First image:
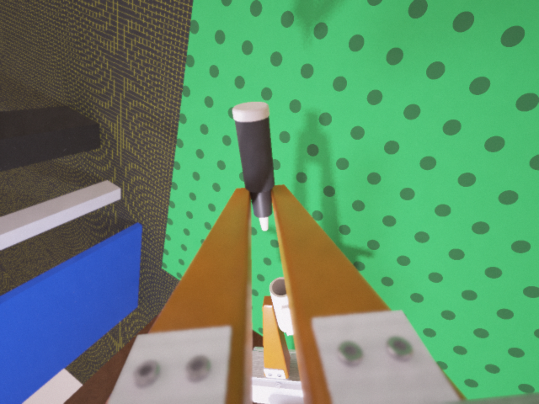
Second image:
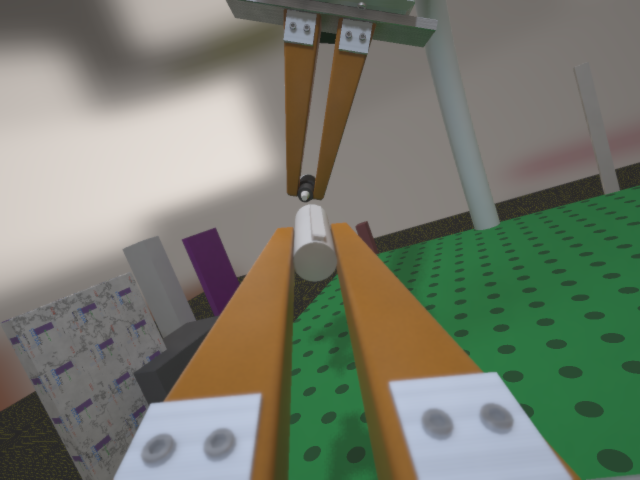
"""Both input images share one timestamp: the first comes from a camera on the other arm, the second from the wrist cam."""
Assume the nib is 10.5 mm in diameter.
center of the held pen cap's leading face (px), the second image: (311, 219)
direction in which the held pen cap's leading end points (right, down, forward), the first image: [-0.15, -0.78, -0.61]
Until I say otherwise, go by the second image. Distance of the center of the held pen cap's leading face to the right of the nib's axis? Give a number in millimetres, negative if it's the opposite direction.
6
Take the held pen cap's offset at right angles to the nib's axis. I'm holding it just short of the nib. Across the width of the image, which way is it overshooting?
To the right.
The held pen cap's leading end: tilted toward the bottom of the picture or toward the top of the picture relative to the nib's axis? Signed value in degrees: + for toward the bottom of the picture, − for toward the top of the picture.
-6
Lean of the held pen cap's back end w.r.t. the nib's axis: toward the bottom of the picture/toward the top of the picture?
down
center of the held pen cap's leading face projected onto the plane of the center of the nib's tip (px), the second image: (313, 200)
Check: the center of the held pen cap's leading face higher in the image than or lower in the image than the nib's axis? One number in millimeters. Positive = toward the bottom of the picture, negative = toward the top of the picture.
1
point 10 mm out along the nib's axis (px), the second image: (303, 201)
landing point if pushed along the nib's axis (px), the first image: (275, 226)
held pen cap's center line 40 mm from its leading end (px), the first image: (288, 320)
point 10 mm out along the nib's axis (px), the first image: (266, 243)
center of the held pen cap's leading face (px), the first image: (281, 286)
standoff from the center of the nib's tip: 47 mm
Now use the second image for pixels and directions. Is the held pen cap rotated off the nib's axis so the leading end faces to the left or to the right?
left
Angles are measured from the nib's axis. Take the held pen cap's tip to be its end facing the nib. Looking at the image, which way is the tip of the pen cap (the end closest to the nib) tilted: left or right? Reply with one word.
left
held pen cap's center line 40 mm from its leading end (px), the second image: (314, 259)
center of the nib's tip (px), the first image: (265, 228)
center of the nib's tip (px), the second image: (304, 198)
